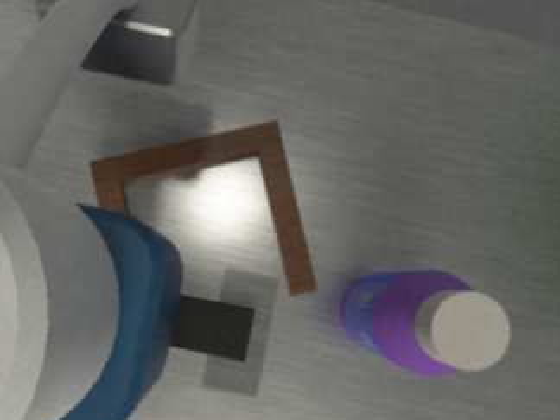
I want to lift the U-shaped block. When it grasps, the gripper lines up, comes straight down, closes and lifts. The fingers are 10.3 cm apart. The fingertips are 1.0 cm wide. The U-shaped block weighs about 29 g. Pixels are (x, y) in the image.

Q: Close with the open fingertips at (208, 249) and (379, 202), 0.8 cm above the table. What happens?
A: It's held firmly, and lifts cleanly.
